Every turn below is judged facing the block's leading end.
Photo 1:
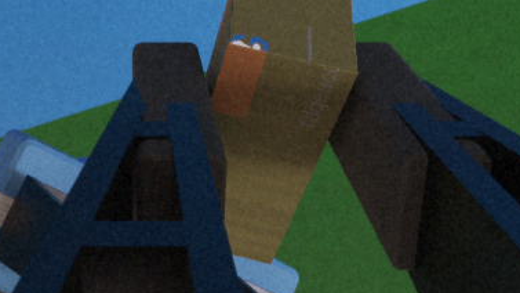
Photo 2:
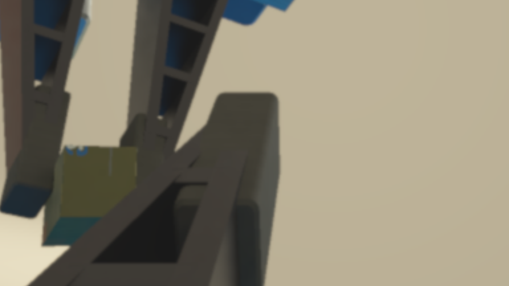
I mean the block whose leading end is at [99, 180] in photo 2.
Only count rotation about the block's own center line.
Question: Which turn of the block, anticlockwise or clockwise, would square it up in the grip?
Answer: clockwise
